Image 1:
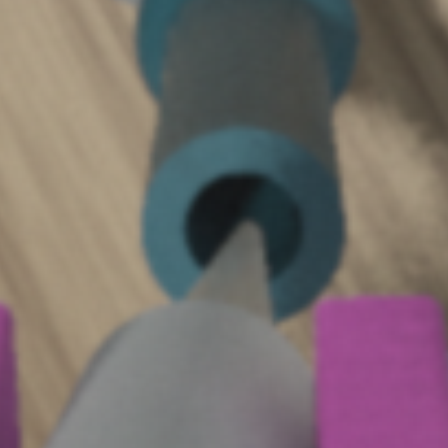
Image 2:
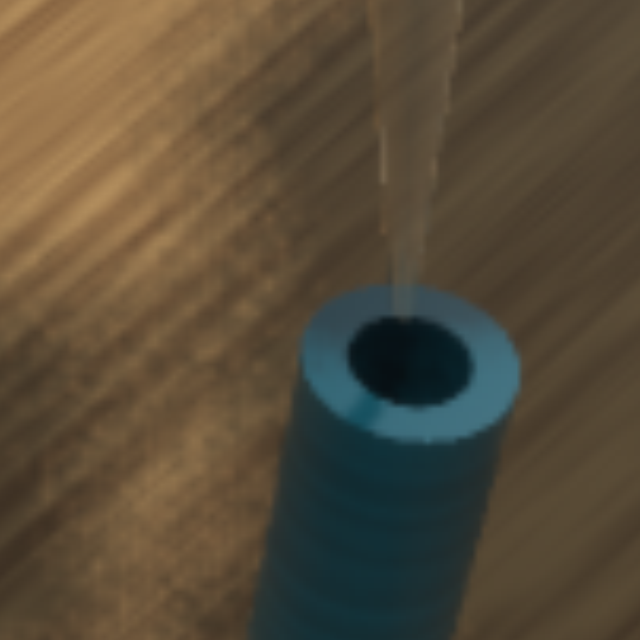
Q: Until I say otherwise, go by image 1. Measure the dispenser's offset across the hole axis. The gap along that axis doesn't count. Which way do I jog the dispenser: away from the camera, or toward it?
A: away
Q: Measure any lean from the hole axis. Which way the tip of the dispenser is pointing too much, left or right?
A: It points too much to the right.
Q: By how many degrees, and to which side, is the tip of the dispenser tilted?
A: 3° to the right
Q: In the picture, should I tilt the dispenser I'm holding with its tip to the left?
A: Yes
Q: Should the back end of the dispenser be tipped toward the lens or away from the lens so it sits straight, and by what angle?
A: Away from the lens, 8°
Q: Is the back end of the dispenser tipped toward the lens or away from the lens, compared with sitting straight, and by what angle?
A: Toward the lens, 8°
